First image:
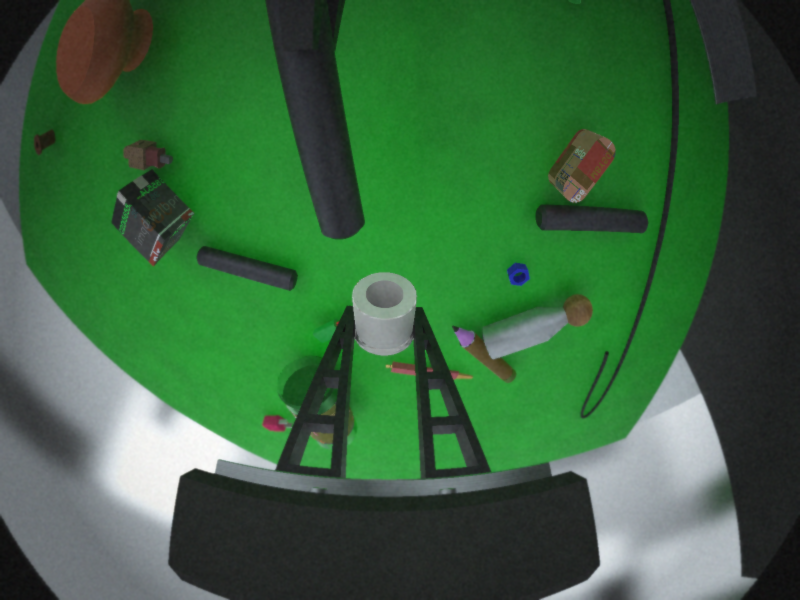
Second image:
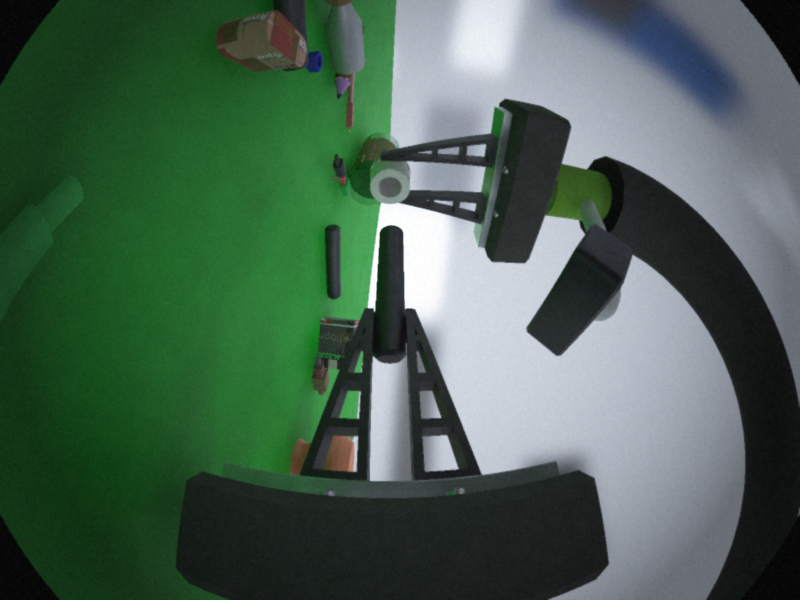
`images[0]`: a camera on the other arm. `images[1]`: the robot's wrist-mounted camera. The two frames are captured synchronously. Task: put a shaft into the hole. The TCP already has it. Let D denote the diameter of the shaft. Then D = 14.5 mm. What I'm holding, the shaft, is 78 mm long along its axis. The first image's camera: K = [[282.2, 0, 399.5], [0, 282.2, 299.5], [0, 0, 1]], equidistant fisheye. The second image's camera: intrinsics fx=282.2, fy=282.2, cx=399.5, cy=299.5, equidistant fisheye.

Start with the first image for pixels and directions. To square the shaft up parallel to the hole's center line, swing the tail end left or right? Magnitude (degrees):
Right, 8°
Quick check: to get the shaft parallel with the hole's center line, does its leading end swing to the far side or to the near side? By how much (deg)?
Far side, 1°
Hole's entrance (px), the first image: [384, 293]
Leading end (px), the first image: [344, 230]
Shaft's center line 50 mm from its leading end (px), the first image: [308, 73]
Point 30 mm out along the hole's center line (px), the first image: [386, 230]
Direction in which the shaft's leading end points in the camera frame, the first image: [0.09, 0.68, 0.73]
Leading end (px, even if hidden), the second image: [391, 231]
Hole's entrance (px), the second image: [389, 187]
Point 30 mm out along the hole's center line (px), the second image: [389, 211]
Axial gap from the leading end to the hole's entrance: 30.5 mm
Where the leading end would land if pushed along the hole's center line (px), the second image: [391, 205]
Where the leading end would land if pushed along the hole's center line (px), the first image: [350, 294]
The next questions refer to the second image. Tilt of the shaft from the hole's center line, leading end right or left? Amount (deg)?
0°
